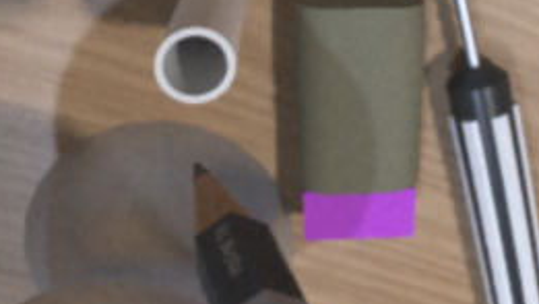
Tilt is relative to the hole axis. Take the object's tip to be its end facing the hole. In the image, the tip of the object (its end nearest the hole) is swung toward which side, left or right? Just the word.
left
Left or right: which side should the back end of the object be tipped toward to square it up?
Left
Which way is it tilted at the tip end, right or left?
left
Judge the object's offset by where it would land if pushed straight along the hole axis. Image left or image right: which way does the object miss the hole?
Image right
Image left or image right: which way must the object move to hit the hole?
Image left
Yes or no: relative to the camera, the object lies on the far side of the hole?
Yes
